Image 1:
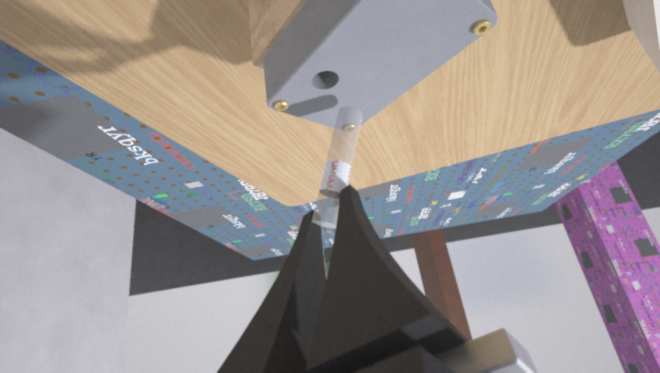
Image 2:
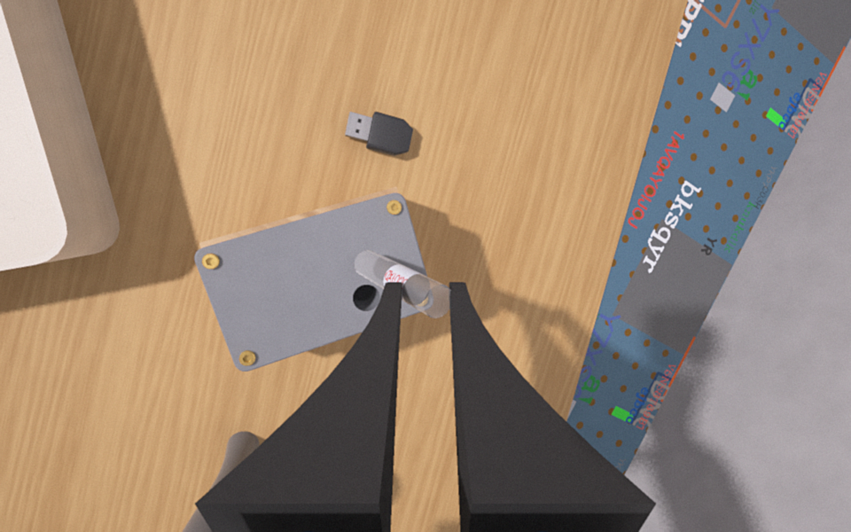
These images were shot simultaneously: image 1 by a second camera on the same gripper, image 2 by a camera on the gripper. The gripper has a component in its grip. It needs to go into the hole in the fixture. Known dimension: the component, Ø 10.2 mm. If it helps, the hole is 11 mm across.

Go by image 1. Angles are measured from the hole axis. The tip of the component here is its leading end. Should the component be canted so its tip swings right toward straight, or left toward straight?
Left
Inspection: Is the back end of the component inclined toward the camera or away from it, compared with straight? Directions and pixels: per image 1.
The back end is inclined 2° away from the camera.
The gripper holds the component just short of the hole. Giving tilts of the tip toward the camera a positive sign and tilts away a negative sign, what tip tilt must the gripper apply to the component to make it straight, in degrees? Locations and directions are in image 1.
-2°
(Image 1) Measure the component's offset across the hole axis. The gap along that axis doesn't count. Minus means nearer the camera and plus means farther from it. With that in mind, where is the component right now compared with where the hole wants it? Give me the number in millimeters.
+13.0 mm
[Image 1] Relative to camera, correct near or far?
Near
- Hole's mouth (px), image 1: (325,80)
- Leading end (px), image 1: (350,112)
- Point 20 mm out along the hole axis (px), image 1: (332,123)
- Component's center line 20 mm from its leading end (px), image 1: (340,155)
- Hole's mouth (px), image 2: (366,297)
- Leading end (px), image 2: (365,262)
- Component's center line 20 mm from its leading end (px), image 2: (390,276)
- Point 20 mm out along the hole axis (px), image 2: (372,308)
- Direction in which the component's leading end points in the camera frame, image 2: [-0.54, -0.24, 0.81]
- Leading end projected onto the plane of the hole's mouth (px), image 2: (363,260)
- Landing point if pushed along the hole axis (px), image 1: (347,96)
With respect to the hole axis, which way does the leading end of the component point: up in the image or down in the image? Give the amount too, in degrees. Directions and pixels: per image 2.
8° up
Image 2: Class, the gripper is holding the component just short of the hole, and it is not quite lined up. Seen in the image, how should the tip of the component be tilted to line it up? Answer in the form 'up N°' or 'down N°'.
down 8°
